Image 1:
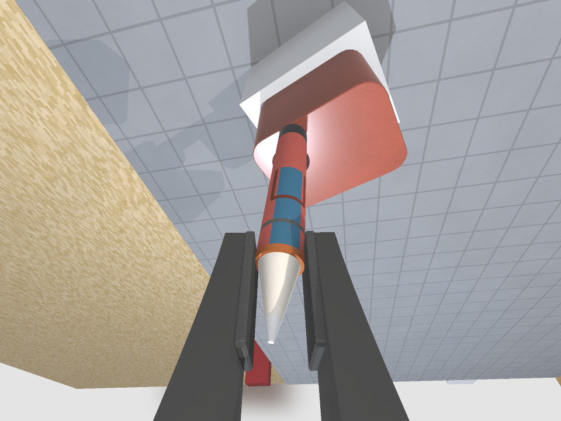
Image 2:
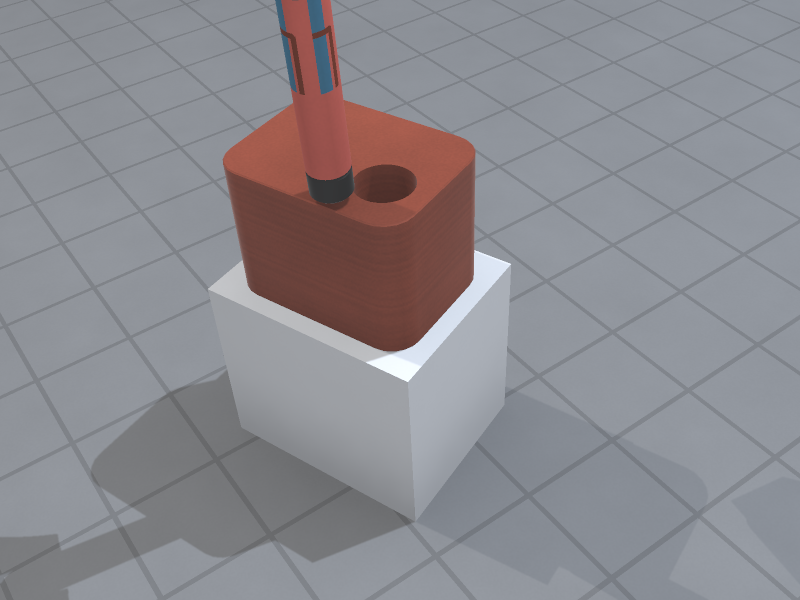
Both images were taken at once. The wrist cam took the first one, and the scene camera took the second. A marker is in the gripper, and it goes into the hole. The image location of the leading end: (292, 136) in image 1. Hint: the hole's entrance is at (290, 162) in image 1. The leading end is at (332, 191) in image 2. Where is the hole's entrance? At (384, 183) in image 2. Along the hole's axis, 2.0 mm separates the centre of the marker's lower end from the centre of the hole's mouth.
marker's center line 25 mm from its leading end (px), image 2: (320, 114)

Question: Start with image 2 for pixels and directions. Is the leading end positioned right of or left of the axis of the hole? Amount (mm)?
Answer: 14 mm left
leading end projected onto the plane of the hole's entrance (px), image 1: (292, 134)

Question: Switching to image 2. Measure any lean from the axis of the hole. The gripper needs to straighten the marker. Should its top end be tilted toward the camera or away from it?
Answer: away

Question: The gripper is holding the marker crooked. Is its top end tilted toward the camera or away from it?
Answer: toward
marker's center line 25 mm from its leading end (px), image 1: (289, 166)
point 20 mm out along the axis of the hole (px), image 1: (291, 188)

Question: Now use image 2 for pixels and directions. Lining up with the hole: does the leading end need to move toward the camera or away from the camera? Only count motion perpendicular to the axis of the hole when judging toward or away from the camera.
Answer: away

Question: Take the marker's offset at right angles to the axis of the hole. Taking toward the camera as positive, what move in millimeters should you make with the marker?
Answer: -4 mm
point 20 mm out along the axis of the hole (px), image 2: (379, 120)
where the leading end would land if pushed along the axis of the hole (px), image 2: (332, 197)

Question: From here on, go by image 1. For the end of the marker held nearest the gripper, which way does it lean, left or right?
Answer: left

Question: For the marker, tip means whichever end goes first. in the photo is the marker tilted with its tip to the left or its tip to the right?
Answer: right

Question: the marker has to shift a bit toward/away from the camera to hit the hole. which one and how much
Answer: away, 15 mm

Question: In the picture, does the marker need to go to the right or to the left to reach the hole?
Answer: It needs to go to the left.

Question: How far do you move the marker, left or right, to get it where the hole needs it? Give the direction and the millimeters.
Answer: 1 mm left
